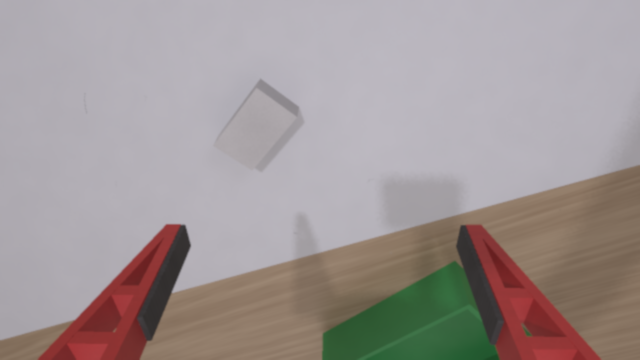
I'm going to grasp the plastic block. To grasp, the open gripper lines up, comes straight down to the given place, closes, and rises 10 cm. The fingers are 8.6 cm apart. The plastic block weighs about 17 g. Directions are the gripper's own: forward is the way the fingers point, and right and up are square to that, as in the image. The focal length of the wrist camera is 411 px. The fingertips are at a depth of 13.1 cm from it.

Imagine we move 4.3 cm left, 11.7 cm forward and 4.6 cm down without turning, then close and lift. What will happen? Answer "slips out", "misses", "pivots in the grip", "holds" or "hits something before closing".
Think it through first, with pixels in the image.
Open fingertips: [191, 165] and [328, 164]
Their height above the table: 1.1 cm
Way in: clear.
The fingers overlap it by 0.3 cm from their tips.
They meet a corner or a slope.
That's too steep for friction to hold.
Answer: slips out

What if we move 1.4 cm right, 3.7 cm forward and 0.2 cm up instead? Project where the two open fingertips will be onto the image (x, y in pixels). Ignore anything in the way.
[250, 167] and [472, 166]

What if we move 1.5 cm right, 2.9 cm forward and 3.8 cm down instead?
[261, 256] and [462, 257]

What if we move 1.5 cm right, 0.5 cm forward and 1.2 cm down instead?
[241, 253] and [492, 254]

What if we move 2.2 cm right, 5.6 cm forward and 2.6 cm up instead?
[271, 91] and [490, 88]

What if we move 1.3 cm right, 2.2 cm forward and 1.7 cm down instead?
[245, 229] and [469, 230]

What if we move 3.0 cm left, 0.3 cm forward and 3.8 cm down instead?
[133, 303] and [357, 305]

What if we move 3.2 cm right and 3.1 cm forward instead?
[296, 180] and [524, 180]

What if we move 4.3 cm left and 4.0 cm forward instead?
[112, 168] and [323, 167]
